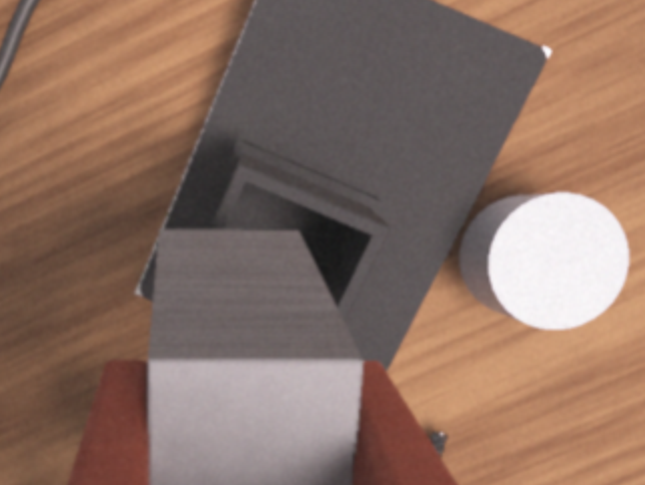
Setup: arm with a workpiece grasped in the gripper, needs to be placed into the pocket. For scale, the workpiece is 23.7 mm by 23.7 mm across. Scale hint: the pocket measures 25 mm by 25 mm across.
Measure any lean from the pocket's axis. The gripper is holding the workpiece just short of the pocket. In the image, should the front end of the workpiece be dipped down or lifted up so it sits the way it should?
down
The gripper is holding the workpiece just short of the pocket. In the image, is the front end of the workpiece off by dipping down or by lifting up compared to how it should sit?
up
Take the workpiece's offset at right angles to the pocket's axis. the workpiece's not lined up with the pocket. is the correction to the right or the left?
to the right
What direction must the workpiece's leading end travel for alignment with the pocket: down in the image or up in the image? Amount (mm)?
2.8 mm up
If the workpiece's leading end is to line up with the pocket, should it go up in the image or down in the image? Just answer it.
up
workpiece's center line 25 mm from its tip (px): [235, 349]
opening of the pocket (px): [280, 270]
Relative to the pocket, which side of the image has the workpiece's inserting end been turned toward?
Left
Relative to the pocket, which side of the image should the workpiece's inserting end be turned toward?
Right
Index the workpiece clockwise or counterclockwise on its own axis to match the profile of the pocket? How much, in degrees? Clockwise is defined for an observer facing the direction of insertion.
22 deg clockwise
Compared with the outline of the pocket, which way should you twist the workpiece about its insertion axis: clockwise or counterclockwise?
Twist it clockwise.
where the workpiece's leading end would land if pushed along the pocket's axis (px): [228, 284]
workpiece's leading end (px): [226, 295]
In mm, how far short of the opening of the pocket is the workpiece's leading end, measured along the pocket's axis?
Can't tell exactly when looking along the axis: probably 7 to 24 mm. A look from the side would help.
